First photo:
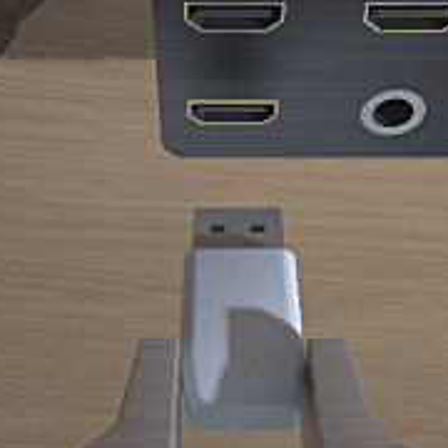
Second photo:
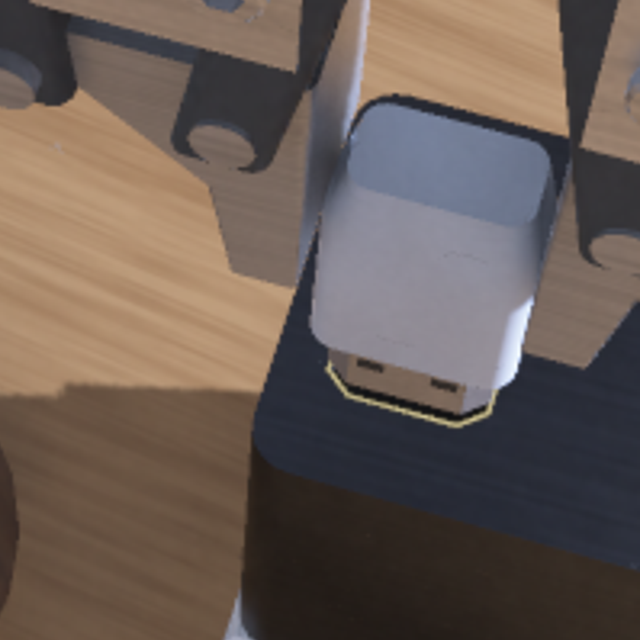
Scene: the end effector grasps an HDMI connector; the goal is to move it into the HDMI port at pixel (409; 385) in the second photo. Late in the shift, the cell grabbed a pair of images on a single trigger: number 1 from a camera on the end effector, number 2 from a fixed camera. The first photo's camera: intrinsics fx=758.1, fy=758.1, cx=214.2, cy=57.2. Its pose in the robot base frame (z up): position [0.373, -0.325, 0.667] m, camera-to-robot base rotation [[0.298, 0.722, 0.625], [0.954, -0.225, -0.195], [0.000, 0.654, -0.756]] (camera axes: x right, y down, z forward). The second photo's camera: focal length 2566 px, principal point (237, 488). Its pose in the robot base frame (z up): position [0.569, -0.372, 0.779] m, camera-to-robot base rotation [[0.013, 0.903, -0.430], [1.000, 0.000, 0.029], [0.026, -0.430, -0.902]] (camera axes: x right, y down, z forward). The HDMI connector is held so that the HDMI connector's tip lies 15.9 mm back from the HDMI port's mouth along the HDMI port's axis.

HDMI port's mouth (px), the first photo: (232, 112)
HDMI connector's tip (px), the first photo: (237, 216)
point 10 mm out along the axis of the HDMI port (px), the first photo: (233, 156)
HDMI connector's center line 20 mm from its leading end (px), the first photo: (240, 330)
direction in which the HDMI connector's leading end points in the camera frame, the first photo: [0.00, -0.65, 0.76]
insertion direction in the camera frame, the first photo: [0.00, -0.65, 0.76]
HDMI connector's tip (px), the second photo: (409, 376)
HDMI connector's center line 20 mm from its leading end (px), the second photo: (432, 253)
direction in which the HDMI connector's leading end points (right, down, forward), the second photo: [-0.03, 0.43, 0.90]
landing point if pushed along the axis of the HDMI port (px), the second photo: (394, 461)
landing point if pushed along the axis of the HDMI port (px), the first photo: (235, 143)
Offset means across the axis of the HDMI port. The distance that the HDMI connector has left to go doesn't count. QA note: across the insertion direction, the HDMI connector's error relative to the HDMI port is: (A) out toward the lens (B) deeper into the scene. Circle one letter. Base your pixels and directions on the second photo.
A
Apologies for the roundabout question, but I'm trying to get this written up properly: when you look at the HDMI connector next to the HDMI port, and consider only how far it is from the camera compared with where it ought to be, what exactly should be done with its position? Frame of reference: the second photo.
Move it farther from the camera
